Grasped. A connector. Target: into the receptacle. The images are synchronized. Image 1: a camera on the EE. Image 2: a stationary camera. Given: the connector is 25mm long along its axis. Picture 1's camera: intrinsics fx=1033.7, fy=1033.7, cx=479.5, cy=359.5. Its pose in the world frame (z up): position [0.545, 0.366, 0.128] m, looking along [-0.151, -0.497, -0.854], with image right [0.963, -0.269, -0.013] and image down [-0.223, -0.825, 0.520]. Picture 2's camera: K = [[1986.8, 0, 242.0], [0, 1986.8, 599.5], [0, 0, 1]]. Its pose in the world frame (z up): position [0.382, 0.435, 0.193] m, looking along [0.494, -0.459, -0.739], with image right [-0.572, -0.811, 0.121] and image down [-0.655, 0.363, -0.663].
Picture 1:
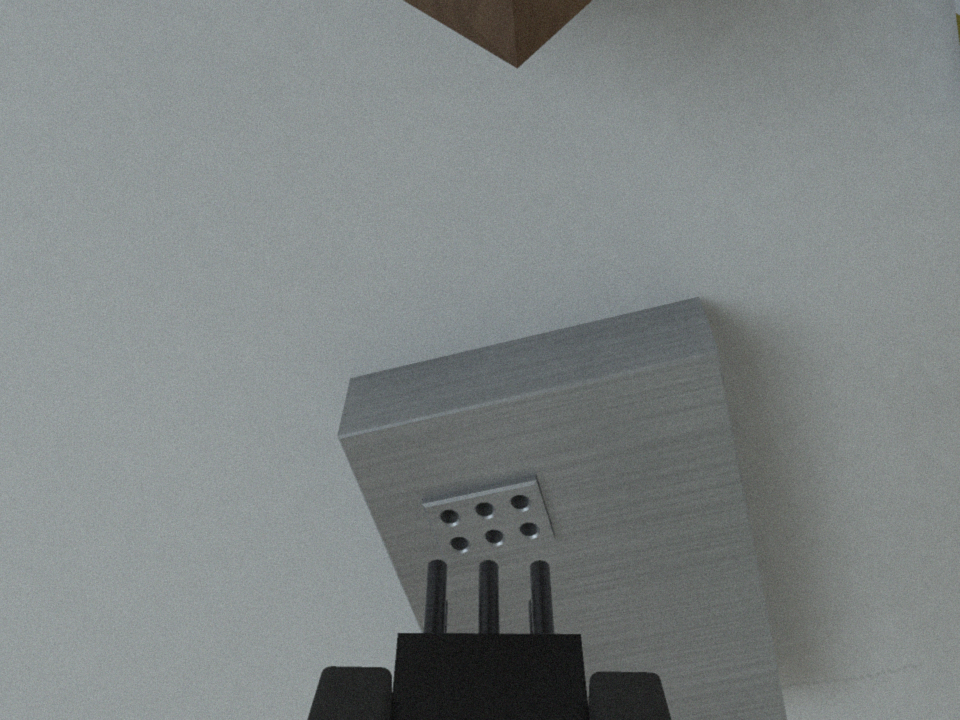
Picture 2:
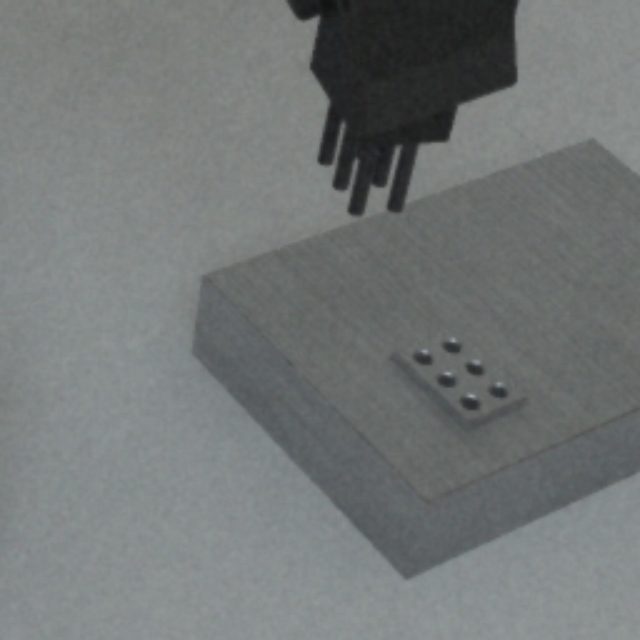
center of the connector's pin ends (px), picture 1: (488, 585)
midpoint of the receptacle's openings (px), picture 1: (489, 524)
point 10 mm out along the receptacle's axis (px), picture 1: (488, 574)
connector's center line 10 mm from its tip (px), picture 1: (488, 664)
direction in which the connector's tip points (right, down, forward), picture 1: [0.00, -0.55, 0.84]
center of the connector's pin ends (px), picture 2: (359, 184)
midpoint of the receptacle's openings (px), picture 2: (461, 373)
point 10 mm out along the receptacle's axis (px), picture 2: (476, 317)
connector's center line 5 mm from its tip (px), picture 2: (367, 149)
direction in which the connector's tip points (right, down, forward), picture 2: [-0.15, 0.68, 0.72]
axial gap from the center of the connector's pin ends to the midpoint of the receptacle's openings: 3.4 cm
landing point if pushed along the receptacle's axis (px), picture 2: (317, 396)
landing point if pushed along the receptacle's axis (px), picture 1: (490, 397)
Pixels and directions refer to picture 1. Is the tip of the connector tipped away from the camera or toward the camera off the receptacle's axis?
toward
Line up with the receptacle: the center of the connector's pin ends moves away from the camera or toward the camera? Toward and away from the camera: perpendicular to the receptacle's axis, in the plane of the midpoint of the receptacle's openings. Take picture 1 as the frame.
away
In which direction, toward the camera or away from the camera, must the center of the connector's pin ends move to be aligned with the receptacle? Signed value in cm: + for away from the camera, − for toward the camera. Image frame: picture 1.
2.1
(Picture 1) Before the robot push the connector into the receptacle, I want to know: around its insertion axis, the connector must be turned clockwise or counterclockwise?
Counterclockwise
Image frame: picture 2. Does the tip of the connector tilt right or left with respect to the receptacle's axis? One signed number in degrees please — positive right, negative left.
-1
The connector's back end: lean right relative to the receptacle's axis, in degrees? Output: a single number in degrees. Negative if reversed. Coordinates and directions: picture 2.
1
